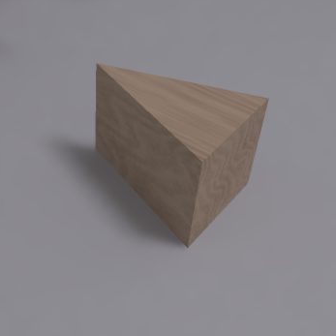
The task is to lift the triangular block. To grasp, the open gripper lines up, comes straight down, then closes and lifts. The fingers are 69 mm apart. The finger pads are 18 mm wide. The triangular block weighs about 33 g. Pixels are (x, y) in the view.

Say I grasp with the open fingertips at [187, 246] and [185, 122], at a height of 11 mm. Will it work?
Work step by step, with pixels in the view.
Way in: clear.
The fingers overlap it by 31 mm from their tips.
Width at the pads: 44 mm
Once gripped, the pads press on it about 5° from head-on.
Weight: about 33 g
Center of mass: [180, 150], 9 mm horizontally from the middle of where it's gripped
The pads can hold that.
Answer: Yes.
